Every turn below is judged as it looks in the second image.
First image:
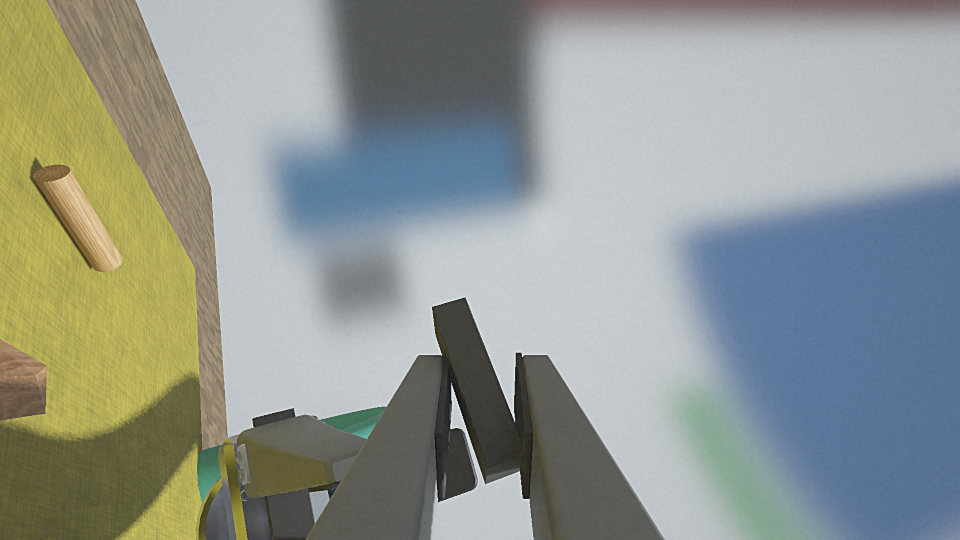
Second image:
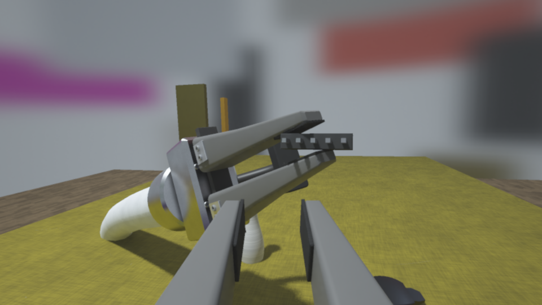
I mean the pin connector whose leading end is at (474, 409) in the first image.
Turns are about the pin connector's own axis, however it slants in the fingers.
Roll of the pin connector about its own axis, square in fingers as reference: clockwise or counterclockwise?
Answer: clockwise
